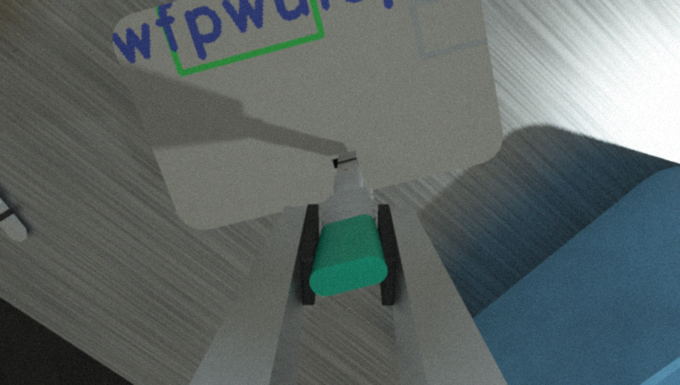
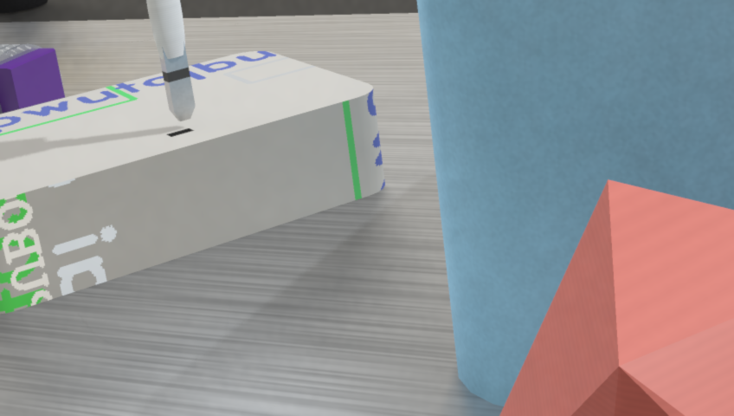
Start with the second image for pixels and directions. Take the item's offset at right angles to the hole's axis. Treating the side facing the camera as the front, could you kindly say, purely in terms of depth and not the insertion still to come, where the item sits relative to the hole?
Behind it
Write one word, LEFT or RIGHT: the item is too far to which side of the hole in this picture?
RIGHT
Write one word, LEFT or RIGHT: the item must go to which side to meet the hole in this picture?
LEFT
